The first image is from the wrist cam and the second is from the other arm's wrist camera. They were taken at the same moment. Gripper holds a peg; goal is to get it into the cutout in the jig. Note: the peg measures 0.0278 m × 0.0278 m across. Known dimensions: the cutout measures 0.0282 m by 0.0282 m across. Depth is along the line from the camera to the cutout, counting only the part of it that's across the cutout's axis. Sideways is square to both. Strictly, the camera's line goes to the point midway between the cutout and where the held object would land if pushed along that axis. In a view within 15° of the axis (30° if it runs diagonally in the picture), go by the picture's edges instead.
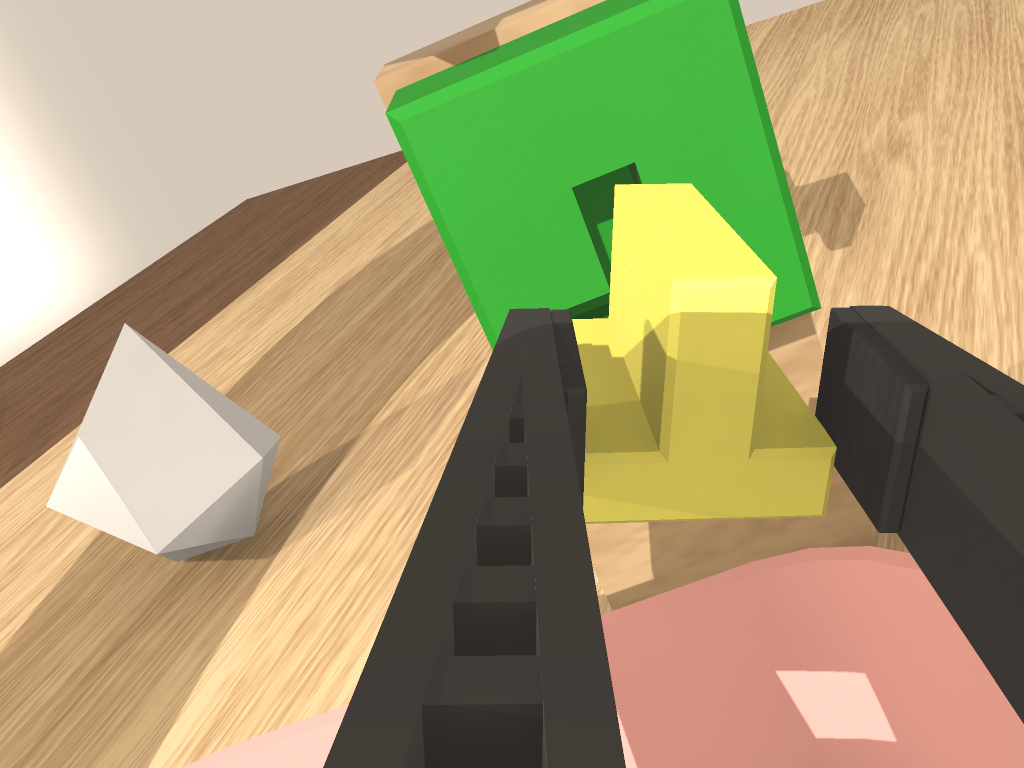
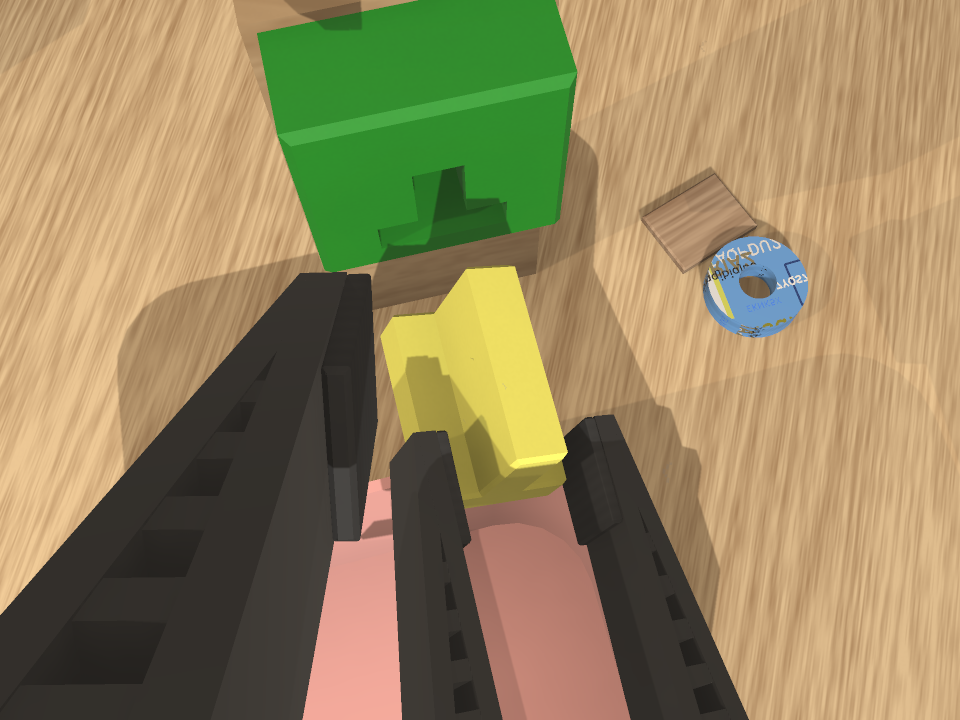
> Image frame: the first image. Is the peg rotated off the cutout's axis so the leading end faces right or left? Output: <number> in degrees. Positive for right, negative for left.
-1

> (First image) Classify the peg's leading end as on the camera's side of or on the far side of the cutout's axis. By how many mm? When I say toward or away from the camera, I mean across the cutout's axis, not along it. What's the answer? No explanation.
4.2 mm to the camera's side

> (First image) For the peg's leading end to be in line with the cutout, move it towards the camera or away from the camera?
away

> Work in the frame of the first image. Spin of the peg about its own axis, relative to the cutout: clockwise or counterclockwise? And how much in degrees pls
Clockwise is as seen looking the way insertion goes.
22° clockwise

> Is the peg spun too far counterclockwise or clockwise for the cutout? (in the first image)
Clockwise

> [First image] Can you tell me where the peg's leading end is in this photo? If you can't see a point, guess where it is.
(645, 281)

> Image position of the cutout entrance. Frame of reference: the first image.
(631, 254)

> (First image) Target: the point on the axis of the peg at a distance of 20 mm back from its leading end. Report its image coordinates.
(675, 337)

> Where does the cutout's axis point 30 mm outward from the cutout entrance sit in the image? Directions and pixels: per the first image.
(665, 324)

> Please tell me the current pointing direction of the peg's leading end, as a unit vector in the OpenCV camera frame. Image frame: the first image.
[-0.05, -0.44, 0.90]

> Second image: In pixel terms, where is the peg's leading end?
(464, 297)

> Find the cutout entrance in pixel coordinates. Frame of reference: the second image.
(441, 204)

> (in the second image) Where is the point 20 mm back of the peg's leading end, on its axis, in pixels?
(489, 390)

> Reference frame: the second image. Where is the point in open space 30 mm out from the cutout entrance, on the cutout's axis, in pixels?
(474, 335)

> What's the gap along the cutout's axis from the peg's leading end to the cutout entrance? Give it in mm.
23.3 mm

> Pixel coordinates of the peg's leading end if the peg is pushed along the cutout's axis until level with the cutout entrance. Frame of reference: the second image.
(438, 195)

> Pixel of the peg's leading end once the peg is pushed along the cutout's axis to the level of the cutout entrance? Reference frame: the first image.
(621, 232)
